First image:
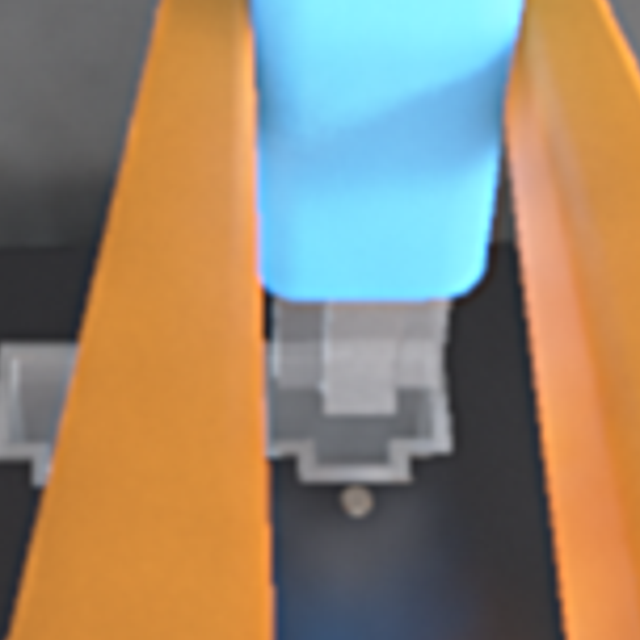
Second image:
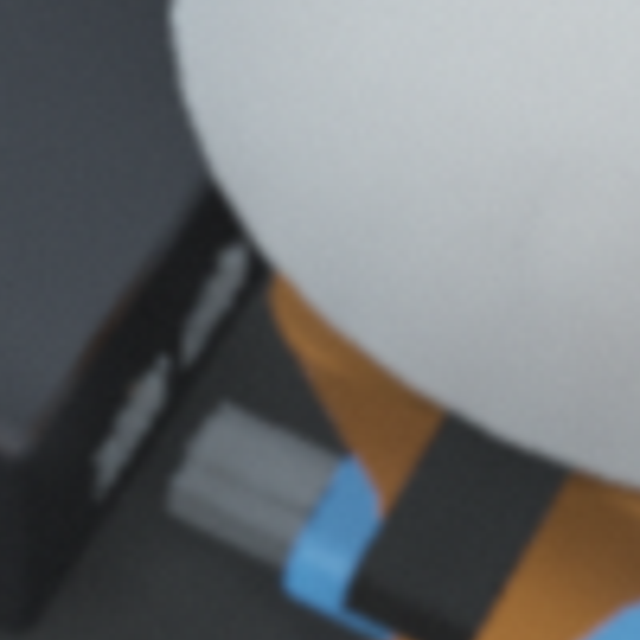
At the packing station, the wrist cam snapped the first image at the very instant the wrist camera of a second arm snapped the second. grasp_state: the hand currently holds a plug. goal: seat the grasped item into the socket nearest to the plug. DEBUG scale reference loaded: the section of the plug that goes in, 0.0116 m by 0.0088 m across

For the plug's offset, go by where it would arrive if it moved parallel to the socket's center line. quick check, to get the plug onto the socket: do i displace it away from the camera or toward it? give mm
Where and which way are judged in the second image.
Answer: away from the camera, 1 mm
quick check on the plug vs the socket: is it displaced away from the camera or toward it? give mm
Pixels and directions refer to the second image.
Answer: toward the camera, 1 mm
